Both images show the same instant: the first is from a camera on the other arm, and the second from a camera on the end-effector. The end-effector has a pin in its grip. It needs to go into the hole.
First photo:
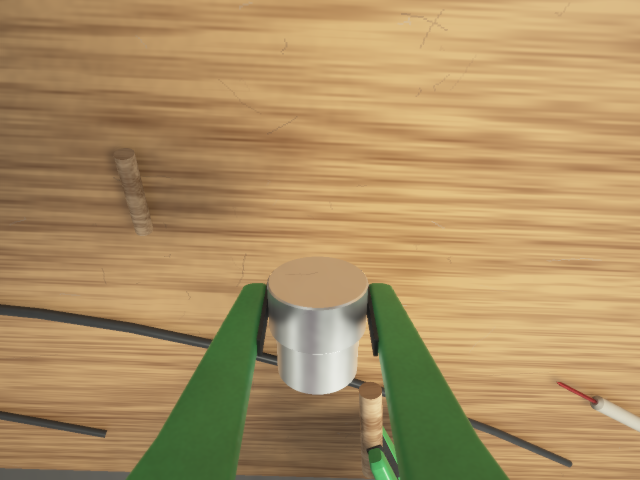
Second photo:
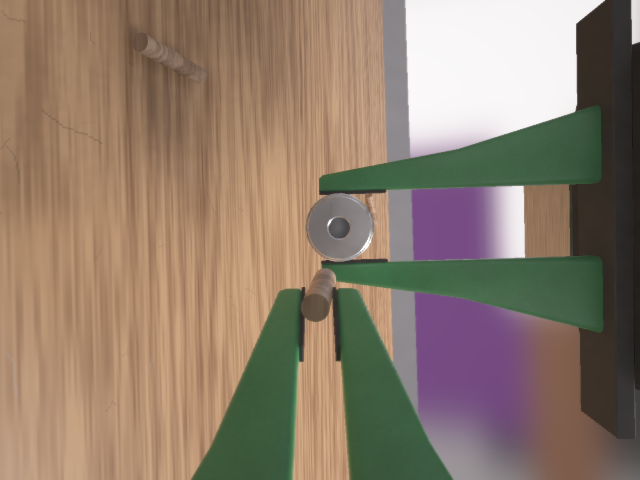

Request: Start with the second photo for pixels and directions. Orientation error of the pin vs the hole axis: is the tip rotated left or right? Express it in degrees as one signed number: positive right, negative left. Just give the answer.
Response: 2.0
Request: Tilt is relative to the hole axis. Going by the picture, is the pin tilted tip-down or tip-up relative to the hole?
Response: tip-up
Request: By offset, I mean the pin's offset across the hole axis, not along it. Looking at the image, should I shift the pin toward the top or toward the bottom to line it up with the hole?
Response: Shift it toward the top of the image.
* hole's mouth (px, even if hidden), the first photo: (317, 366)
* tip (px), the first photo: (370, 390)
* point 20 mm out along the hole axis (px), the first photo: (317, 427)
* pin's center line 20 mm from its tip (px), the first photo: (371, 443)
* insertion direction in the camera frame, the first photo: [0.00, -0.90, -0.44]
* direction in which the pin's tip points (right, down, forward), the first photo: [-0.07, -0.88, -0.48]
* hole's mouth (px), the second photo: (339, 228)
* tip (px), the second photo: (325, 279)
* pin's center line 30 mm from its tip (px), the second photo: (315, 306)
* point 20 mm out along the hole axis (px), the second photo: (339, 228)
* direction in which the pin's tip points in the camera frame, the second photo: [0.08, -0.10, 0.99]
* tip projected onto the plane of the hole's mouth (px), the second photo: (326, 274)
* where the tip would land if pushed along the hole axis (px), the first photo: (372, 355)
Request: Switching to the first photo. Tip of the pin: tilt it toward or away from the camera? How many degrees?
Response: Away, 2.4°
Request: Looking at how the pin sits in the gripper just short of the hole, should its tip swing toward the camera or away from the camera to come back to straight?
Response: Its tip should swing 2.4° away from the camera.
